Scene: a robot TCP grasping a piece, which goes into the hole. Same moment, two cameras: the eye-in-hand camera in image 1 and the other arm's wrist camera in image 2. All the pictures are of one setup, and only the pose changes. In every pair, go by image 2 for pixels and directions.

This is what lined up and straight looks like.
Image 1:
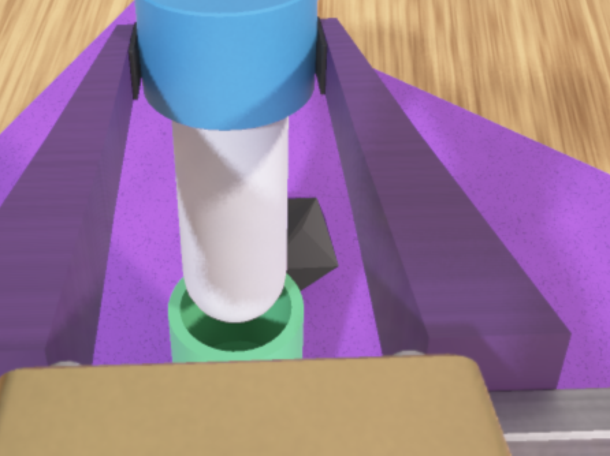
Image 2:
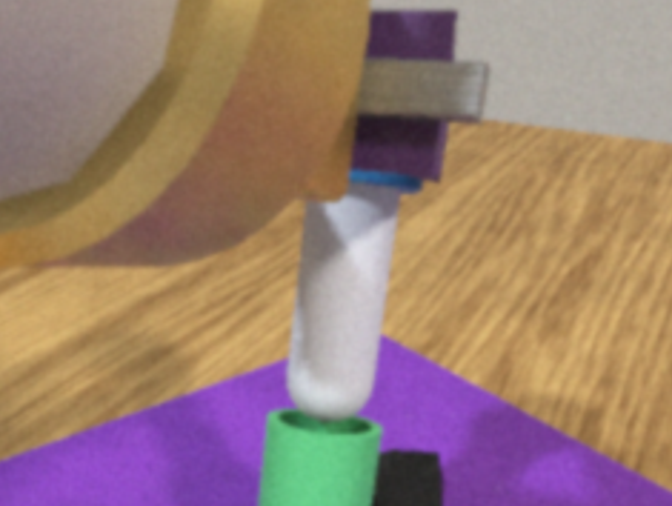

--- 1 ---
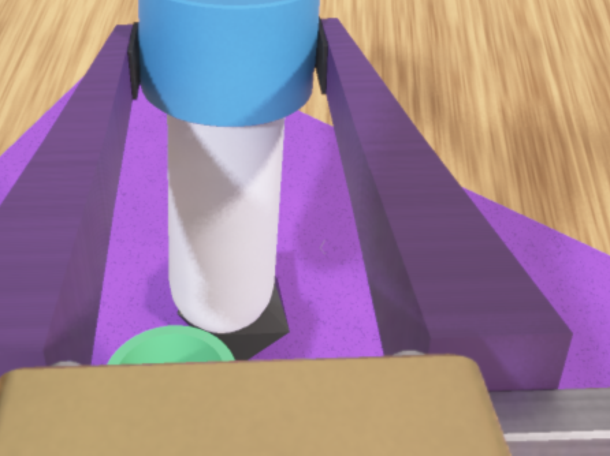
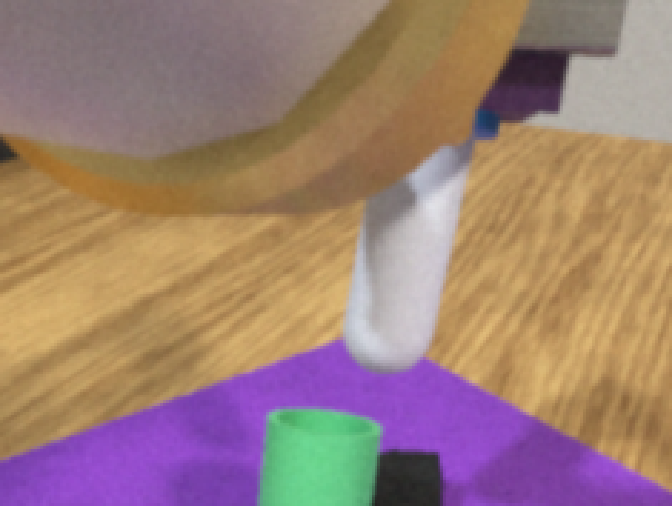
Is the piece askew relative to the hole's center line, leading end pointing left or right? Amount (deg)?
3° left

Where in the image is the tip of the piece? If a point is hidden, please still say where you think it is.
(379, 372)

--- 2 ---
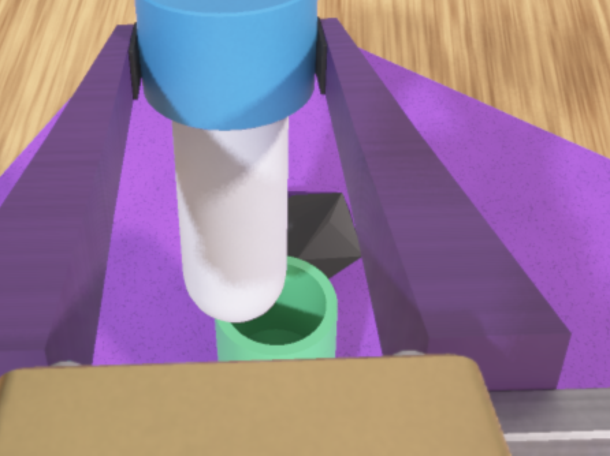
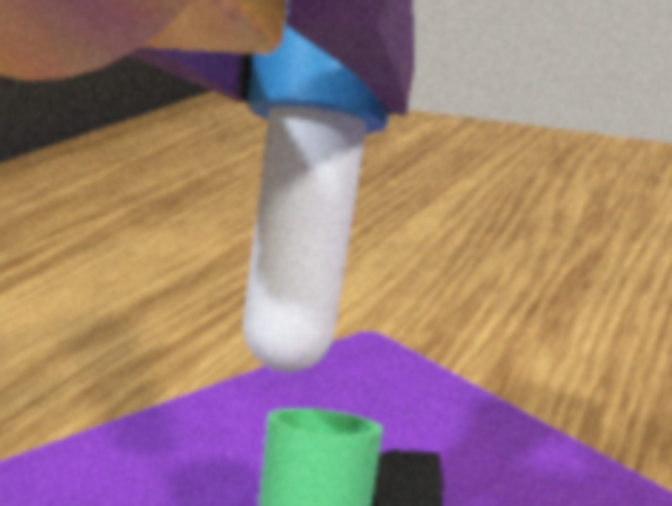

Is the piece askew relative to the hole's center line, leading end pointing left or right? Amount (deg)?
2° left

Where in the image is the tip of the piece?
(282, 371)
